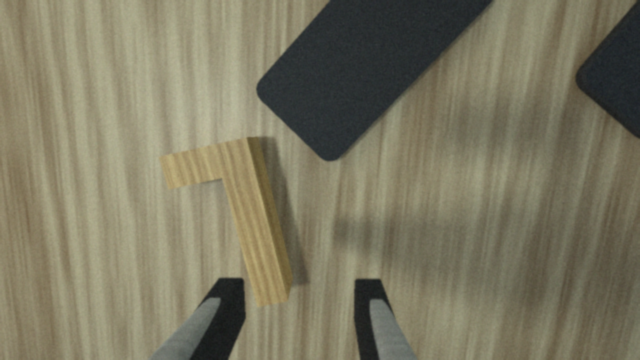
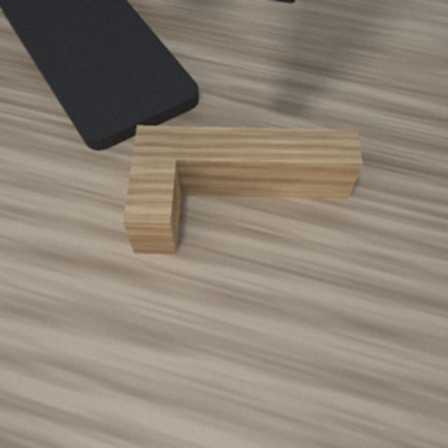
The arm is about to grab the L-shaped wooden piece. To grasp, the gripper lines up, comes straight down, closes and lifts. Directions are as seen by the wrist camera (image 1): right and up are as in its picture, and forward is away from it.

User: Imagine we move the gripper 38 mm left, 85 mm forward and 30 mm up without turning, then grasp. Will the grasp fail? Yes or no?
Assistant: No

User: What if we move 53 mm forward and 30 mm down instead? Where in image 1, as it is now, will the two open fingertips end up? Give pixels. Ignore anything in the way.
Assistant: (269, 312) and (343, 313)

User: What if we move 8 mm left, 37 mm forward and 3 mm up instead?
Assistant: (248, 263) and (329, 264)

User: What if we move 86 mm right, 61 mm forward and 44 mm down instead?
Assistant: (415, 331) and (486, 331)

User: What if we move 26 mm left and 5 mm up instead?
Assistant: (177, 286) and (285, 286)

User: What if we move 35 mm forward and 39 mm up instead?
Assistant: (263, 193) and (345, 194)

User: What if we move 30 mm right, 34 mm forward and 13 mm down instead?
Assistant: (322, 296) and (406, 296)

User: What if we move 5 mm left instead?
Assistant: (232, 298) and (340, 299)

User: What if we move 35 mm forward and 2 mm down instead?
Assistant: (263, 275) and (345, 275)
